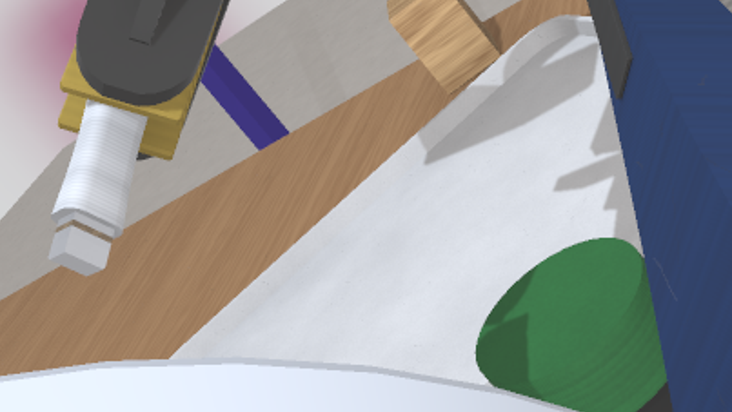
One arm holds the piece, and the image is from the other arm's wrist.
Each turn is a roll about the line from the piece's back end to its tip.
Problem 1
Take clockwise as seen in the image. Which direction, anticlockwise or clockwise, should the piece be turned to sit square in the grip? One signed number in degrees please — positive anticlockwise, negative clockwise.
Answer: 29

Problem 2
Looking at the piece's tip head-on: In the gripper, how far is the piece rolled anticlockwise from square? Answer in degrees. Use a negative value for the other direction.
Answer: -29

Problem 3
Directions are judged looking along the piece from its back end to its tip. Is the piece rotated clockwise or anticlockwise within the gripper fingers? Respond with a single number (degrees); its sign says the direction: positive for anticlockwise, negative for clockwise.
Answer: 29
